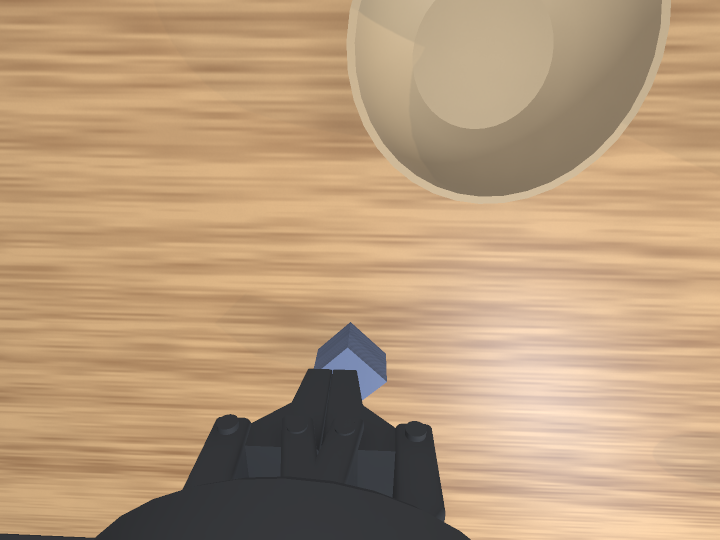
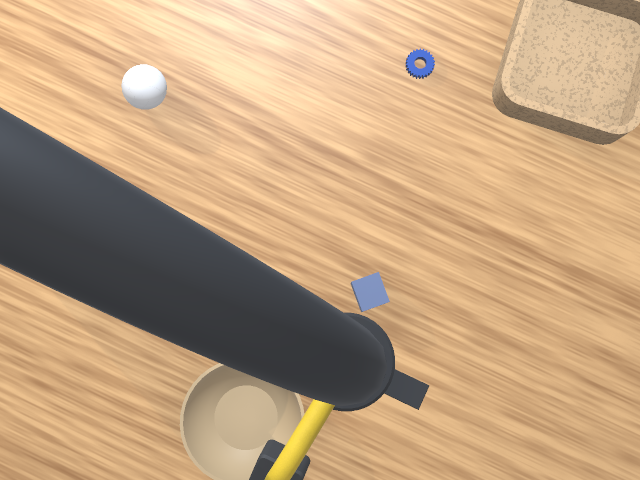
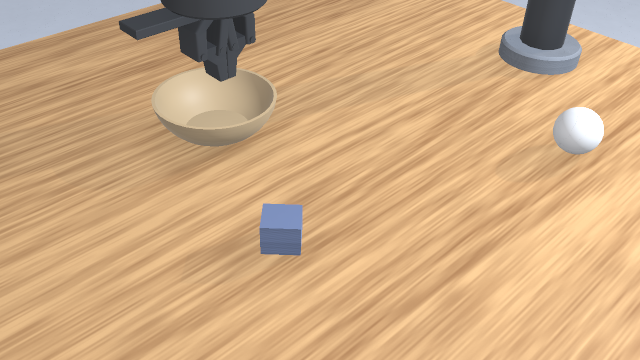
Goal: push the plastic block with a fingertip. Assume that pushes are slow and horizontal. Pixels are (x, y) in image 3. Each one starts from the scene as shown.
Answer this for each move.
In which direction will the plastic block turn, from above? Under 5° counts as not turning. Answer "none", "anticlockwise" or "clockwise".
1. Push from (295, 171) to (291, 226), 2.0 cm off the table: clockwise
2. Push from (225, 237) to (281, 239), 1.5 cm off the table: anticlockwise
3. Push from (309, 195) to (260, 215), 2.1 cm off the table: anticlockwise
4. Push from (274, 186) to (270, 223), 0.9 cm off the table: anticlockwise
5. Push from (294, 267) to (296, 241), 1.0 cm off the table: anticlockwise
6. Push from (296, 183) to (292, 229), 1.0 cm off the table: clockwise
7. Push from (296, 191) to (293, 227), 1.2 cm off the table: clockwise
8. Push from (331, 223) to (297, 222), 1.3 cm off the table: anticlockwise
